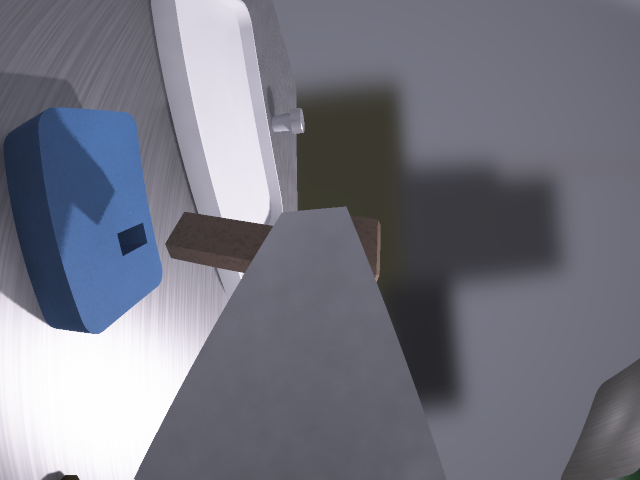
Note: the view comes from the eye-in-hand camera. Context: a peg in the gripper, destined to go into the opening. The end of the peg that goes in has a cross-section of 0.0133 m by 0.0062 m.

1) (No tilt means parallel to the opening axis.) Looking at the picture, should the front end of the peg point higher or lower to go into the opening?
lower

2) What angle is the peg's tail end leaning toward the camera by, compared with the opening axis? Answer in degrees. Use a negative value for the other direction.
-3

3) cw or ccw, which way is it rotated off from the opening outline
ccw

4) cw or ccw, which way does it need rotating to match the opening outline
cw

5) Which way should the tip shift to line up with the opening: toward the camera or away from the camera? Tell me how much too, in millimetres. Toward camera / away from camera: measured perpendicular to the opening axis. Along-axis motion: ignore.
Away, 0.8 mm

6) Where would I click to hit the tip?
(176, 234)

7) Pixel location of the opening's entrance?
(133, 238)

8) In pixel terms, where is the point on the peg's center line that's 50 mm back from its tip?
(345, 263)

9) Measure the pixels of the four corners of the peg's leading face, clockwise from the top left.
(183, 211), (188, 225), (170, 257), (164, 244)

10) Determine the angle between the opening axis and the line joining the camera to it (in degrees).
50°

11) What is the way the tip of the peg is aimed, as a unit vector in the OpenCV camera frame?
[-0.99, -0.16, 0.03]

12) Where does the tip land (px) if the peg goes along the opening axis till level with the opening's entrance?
(131, 239)

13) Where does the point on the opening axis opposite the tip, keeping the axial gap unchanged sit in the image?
(178, 233)
